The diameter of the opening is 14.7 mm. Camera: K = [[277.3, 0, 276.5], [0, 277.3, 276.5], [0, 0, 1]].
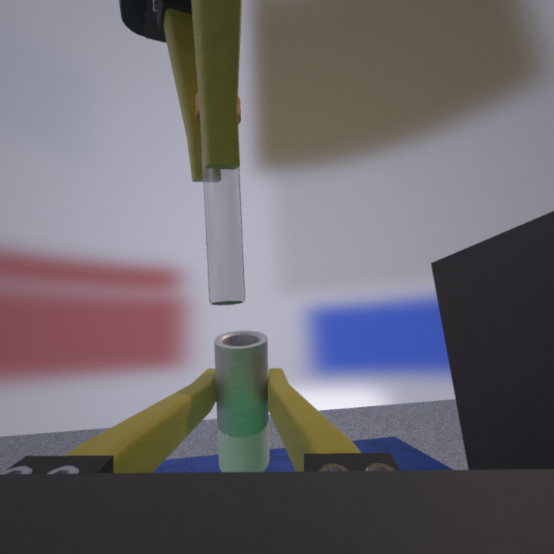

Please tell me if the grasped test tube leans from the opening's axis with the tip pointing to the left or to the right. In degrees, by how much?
Right, 1°
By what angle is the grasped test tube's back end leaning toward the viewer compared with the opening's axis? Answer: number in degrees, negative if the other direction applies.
-4
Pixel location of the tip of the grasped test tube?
[227, 302]
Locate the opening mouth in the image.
[241, 338]
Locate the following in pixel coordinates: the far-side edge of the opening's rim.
[240, 332]
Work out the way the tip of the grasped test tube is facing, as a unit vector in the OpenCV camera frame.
[0.04, 1.00, 0.04]
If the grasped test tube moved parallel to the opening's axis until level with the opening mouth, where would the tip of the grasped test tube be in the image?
[228, 340]
